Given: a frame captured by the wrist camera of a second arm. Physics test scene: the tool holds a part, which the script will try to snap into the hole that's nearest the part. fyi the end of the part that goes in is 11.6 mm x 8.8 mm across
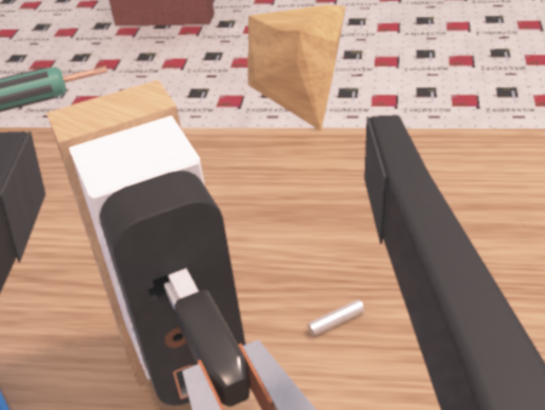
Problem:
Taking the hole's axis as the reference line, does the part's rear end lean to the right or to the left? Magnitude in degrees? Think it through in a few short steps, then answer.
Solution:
Tip at [180, 283]
50 mm back along its center line: [231, 383]
If it were straight, that would be at [231, 384]
The difference has a component of 0.8 px to the right
At about 3.27 px/mm, that's 0.8 / 3.27 = 0.2 mm
Its rear end leans asin(0.2 / 50) = 0° that way
=> 0 degrees
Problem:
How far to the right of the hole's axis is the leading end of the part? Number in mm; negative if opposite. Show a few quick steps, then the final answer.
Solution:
Tip at [180, 283], hole at [165, 288]
Gap along the axis ≈ 0.2 mm
Pushed straight in, it lands at [179, 282]
Its miss has a component of 15.9 px to the right
Scale that way ≈ 2.85 px/mm
Offset = 15.9 / 2.85 = 5.6 mm
=> 5.6
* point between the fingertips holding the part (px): [223, 368]
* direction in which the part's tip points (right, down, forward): [-0.43, -0.54, 0.73]
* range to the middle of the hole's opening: 28.0 cm
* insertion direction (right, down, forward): [-0.42, -0.54, 0.73]
